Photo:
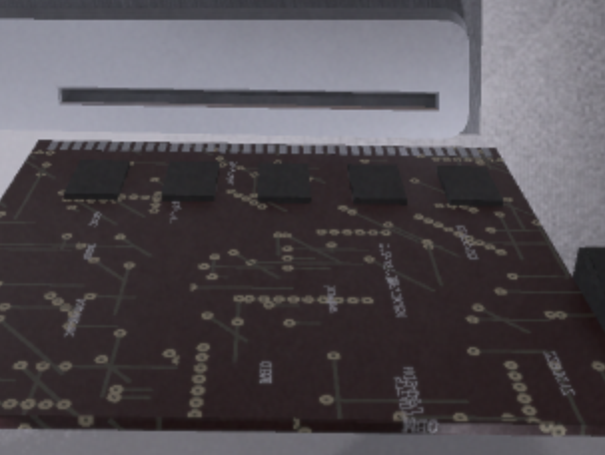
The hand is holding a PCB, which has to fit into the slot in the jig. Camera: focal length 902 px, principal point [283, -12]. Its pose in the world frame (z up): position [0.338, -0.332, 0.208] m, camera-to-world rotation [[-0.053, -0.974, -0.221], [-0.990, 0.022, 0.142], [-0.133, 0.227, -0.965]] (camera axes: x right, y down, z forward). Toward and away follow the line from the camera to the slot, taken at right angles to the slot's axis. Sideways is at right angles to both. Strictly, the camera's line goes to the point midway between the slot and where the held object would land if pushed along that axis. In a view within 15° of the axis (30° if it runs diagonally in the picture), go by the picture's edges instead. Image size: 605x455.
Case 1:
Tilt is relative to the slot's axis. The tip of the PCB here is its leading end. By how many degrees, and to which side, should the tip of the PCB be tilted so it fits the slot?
8° to the right
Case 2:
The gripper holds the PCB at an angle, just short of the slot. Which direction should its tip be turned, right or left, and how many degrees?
Right, 8 degrees
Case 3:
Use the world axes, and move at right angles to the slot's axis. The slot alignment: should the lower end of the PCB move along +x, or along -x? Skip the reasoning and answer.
-x
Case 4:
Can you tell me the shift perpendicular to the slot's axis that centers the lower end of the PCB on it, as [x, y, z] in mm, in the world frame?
[-2.8, 10.2, 0.0]
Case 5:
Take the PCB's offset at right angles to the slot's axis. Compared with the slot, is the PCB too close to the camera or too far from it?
Too close
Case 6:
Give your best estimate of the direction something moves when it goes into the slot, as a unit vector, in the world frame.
[0.00, 0.00, -1.00]
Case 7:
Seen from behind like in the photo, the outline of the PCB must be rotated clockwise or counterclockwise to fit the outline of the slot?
counterclockwise
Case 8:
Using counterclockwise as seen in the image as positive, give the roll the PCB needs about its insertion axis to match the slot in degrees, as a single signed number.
3
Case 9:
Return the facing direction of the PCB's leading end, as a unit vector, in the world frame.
[0.01, 0.14, -0.99]
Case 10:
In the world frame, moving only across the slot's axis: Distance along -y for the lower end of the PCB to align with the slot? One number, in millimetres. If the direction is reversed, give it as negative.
-10.2
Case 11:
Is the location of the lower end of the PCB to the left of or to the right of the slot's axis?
Right
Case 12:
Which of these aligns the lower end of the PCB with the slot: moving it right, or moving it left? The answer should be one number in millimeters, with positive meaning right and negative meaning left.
-7.9
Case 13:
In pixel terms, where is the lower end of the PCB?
[267, 147]
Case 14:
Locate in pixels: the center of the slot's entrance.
[243, 98]
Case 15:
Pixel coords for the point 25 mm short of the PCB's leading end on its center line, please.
[266, 218]
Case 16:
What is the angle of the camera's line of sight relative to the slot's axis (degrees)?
23°
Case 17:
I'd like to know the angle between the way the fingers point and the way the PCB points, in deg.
13°
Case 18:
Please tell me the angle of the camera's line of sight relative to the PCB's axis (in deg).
23°
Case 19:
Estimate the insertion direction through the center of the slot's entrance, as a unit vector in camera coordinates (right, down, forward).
[0.13, -0.23, 0.96]
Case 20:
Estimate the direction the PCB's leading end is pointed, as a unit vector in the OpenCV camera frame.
[-0.01, -0.23, 0.97]
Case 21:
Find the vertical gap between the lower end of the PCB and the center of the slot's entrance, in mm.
31.9 mm
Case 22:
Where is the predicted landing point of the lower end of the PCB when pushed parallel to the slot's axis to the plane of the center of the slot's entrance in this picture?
[291, 85]
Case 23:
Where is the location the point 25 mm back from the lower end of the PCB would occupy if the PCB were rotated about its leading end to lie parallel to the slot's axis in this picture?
[241, 217]
